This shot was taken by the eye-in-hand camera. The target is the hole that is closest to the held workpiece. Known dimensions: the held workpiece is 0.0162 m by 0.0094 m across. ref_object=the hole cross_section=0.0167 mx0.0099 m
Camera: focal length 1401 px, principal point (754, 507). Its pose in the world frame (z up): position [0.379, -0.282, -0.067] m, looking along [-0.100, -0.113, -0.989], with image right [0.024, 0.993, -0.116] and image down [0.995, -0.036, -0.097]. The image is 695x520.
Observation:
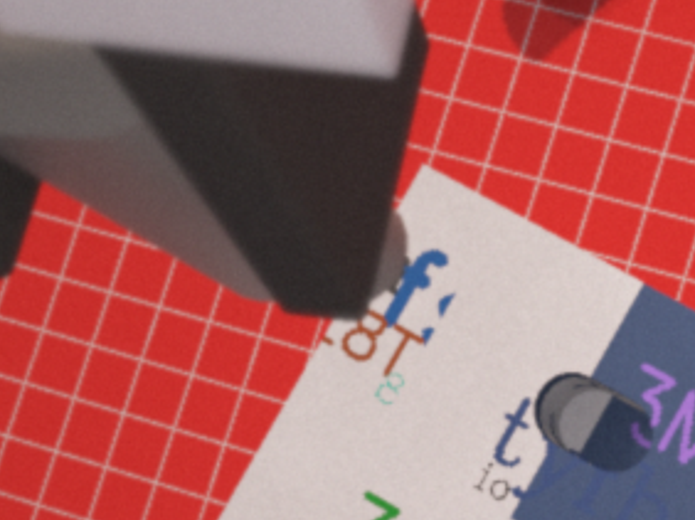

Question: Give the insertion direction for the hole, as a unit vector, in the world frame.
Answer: [0.00, 0.00, -1.00]
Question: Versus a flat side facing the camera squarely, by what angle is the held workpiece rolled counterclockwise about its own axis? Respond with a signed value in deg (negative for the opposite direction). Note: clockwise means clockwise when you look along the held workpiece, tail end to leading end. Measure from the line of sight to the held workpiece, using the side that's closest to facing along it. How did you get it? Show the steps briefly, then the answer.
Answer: Across its leading end, its midline runs from (299, 304) to (319, 188)
Square to the camera, that would run from (273, 295) to (345, 197)
So it's rolled about 29° counterclockwise
Answer: 29
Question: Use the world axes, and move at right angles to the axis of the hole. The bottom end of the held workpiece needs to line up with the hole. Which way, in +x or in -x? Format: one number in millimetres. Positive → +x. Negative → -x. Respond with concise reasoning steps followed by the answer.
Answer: Move right ≈ 5.0 mm, along [0.02, 1.00, 0.00]
Move down in the image ≈ 2.0 mm, along [1.00, -0.02, 0.00]
x: 5.0 × 0.02 + 2.0 × 1.0 = 2.1 mm
Answer: 2.1
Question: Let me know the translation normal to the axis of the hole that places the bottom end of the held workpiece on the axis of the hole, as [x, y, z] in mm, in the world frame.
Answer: [2.1, 4.9, 0.0]
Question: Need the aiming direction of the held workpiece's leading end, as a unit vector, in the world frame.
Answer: [0.06, 0.04, -1.00]
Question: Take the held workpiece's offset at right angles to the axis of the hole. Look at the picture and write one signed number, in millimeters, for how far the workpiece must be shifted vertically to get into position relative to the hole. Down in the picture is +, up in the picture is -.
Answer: +2.0 mm
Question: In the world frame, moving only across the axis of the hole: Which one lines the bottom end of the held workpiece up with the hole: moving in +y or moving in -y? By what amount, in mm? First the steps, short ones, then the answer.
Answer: Move right ≈ 5.0 mm, along [0.02, 1.00, 0.00]
Move down in the image ≈ 2.0 mm, along [1.00, -0.02, 0.00]
y: 5.0 × 1.0 + 2.0 × -0.02 = 5.0 mm
Answer: +y, 5.0 mm
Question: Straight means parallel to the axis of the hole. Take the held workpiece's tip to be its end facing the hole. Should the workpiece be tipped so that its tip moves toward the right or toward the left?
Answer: Its tip should move toward the left.
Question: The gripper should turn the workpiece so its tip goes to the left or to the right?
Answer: So the tip goes to the left.
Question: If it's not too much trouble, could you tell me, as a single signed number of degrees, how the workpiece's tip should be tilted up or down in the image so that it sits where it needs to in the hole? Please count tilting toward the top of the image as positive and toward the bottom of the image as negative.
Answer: +3°
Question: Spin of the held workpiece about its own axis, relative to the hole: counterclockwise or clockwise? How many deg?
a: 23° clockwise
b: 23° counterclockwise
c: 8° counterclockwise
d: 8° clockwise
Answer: b
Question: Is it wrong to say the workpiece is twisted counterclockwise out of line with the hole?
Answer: No
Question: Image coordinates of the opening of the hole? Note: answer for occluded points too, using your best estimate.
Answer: (592, 421)
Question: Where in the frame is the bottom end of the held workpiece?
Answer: (309, 246)
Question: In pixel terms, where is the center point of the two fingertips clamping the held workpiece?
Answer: (193, 161)
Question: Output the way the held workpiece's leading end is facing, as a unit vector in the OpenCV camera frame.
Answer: [0.16, 0.15, 0.98]
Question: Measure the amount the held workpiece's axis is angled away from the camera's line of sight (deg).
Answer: 33°
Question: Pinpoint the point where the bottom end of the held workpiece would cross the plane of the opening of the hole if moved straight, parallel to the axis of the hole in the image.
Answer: (555, 407)
